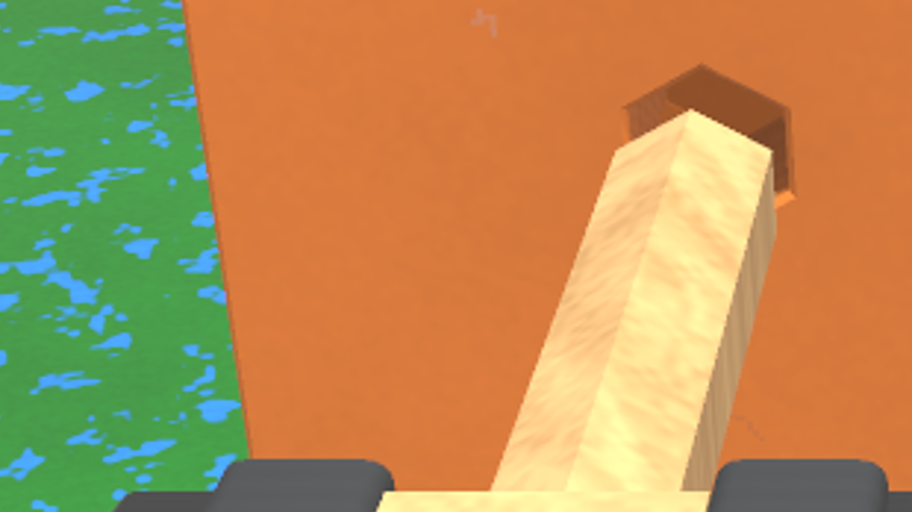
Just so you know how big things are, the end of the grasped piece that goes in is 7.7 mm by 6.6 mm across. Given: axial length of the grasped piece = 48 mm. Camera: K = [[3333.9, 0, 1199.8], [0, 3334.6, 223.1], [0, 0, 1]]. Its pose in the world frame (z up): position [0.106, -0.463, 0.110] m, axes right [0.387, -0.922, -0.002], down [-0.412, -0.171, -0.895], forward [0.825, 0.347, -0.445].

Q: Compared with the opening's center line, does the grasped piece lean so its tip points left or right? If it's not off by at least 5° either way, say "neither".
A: neither
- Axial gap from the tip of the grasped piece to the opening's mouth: 5.0 mm
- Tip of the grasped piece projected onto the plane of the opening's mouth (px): [712, 141]
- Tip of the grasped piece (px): [696, 190]
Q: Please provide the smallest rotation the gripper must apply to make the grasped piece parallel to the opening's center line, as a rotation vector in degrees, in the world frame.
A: [0, 0, 0]
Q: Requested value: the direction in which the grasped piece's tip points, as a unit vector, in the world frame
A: [0.92, 0.39, 0.00]
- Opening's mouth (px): [708, 153]
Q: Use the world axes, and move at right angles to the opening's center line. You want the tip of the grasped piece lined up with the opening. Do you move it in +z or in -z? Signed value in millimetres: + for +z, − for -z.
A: -0.6
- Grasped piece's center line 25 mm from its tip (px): [603, 494]
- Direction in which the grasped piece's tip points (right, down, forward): [0.00, -0.45, 0.90]
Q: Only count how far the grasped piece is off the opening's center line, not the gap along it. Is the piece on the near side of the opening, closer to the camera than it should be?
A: Yes
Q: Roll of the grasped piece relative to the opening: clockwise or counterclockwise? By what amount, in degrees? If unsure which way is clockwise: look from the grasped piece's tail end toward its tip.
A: 0°
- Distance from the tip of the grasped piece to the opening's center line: 0.6 mm
